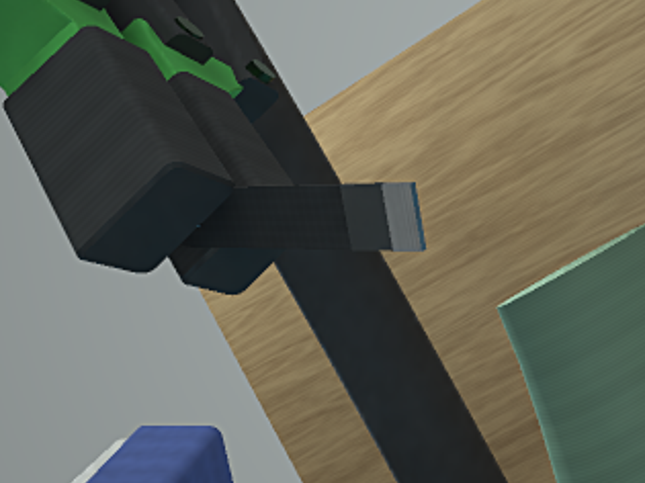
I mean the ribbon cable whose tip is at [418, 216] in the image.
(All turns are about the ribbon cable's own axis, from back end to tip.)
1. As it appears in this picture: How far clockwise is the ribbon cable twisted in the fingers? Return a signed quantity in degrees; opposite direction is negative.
-31
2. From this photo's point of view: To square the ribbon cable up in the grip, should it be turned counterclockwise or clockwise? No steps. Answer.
Clockwise
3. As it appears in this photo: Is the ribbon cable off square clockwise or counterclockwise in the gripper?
Counterclockwise
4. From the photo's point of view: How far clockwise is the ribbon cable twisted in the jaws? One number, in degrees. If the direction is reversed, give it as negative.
-31
